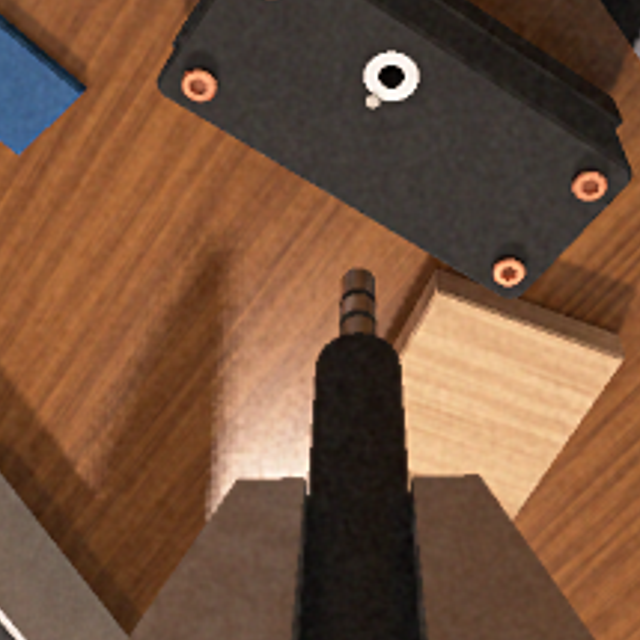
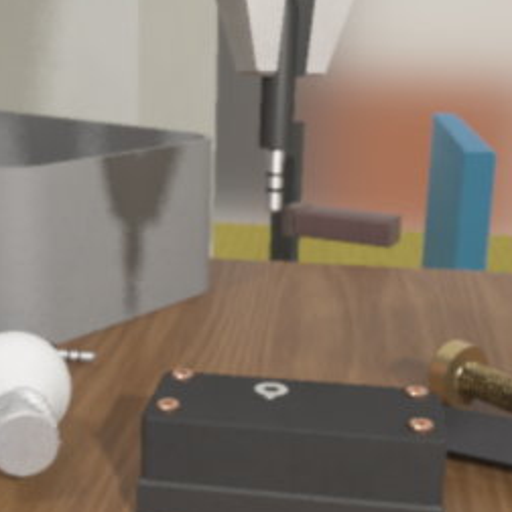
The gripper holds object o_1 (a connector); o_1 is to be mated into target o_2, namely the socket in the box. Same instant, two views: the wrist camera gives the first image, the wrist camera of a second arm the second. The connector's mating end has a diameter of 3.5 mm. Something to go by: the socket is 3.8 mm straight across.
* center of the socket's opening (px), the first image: (391, 76)
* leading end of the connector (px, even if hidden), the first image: (358, 279)
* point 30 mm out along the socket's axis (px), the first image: (385, 190)
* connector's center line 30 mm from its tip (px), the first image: (358, 512)
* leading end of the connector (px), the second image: (273, 210)
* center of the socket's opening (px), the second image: (271, 389)
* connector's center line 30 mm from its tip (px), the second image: (278, 75)
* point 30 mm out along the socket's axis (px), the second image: (276, 268)
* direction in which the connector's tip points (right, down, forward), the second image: [-0.03, 0.99, 0.16]
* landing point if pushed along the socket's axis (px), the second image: (266, 393)
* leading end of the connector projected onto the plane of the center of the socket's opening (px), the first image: (374, 87)
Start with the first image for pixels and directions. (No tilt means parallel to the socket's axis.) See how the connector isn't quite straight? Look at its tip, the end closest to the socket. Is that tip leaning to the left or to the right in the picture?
Left
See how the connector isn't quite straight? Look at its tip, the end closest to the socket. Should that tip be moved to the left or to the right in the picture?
Right
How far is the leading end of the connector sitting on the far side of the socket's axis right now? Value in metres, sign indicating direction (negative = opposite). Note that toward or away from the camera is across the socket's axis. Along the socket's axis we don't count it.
0.002
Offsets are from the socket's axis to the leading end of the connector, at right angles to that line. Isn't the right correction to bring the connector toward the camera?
Yes
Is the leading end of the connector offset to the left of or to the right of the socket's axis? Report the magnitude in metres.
left, 0.002 m
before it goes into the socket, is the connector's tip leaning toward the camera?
no
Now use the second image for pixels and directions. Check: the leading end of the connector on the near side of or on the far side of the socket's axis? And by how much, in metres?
near side, 0.003 m
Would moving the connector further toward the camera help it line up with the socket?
No
